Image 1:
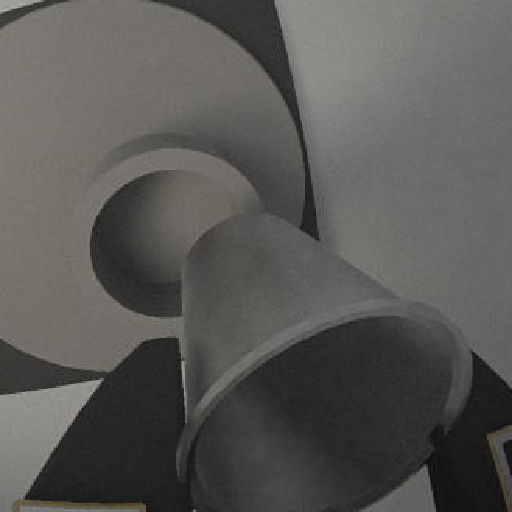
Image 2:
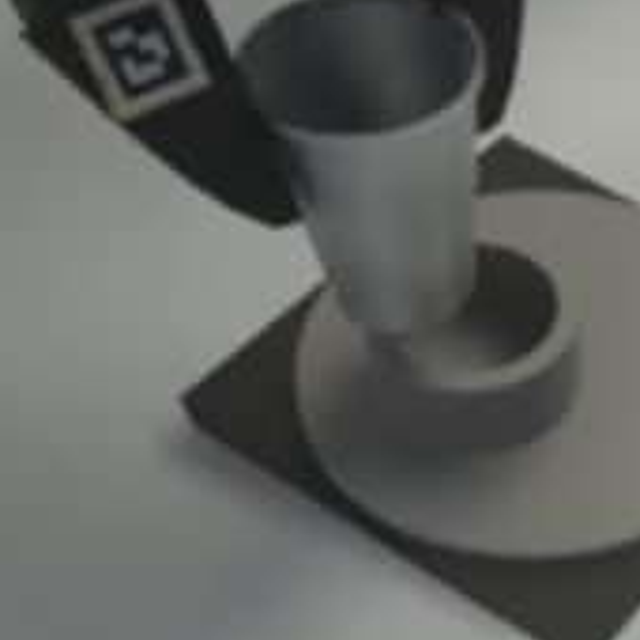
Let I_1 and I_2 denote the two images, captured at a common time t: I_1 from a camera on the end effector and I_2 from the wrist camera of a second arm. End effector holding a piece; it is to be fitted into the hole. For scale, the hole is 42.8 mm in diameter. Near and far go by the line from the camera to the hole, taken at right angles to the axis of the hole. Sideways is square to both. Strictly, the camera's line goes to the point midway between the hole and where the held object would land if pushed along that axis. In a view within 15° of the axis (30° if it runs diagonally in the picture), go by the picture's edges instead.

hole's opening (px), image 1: (171, 248)
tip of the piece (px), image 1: (247, 276)
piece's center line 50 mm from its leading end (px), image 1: (326, 420)
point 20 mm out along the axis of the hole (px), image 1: (181, 282)
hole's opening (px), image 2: (470, 305)
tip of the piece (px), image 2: (403, 280)
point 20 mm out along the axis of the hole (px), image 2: (462, 242)
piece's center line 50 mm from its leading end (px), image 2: (365, 82)
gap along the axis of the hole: 17 mm
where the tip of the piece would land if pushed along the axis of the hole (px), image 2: (413, 334)
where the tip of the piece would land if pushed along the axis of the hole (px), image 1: (231, 248)

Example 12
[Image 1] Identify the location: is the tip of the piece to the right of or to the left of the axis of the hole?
right

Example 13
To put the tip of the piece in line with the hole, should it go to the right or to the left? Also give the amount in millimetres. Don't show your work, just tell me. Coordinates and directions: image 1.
left, 14 mm

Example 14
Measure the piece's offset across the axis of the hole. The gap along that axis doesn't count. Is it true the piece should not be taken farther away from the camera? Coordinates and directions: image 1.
Yes
